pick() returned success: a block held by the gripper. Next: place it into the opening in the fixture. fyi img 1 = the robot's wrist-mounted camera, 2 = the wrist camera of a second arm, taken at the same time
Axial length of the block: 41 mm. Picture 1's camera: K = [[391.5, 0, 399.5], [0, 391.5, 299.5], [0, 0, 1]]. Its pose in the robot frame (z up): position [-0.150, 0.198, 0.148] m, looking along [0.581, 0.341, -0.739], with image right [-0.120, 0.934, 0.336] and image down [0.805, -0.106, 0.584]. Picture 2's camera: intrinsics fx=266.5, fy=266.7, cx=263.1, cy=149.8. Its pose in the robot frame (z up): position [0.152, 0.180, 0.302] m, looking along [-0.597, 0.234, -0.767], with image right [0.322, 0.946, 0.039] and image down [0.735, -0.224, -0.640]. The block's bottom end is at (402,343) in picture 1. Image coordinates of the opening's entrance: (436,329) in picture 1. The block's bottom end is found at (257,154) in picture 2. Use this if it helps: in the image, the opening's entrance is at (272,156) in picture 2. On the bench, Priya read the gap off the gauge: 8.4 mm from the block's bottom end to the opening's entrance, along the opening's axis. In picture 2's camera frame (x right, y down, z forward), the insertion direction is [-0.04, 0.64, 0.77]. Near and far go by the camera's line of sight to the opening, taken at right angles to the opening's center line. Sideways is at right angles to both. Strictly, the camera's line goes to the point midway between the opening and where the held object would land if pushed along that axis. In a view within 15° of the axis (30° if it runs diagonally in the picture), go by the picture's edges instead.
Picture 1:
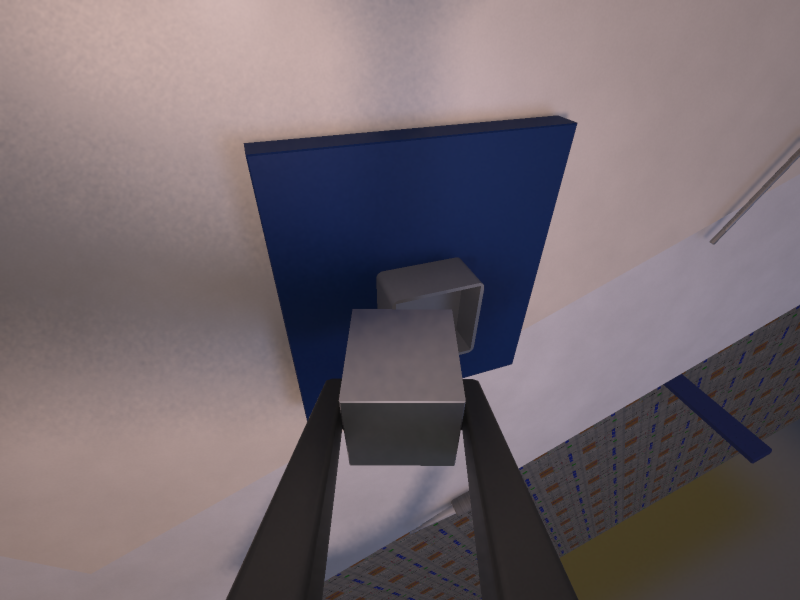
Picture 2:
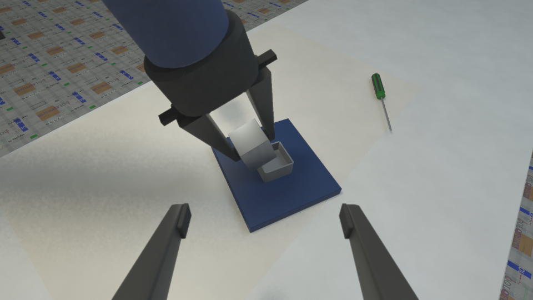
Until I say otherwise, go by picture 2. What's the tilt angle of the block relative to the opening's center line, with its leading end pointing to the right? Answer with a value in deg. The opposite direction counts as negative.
17

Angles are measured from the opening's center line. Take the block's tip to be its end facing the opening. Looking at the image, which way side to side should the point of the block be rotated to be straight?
Left

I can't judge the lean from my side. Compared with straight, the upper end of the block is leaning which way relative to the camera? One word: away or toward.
toward

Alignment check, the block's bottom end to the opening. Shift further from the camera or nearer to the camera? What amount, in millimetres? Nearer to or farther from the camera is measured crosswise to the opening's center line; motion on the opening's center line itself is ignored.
Further, 4.6 mm

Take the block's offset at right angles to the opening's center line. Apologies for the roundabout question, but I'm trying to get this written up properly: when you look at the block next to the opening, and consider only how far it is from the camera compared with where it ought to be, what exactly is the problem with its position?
It's too close to the camera

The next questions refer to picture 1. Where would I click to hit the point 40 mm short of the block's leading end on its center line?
(402,434)

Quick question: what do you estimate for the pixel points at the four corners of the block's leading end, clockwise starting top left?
(353,309), (450,309), (444,372), (360,372)

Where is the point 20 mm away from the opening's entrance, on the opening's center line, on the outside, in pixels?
(457,361)

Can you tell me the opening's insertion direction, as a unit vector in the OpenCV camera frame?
[-0.34, -0.58, 0.74]

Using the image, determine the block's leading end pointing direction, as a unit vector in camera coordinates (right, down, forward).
[0.00, -0.63, 0.77]

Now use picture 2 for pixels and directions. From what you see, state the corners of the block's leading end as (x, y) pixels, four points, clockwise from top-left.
(239,151), (263,137), (276,156), (251,172)

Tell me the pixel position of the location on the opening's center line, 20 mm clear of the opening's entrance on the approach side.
(273,146)

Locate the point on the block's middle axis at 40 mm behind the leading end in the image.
(247,137)

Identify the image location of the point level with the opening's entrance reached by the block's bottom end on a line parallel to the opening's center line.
(257,158)

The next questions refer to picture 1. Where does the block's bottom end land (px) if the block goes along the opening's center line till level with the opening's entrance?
(395,329)
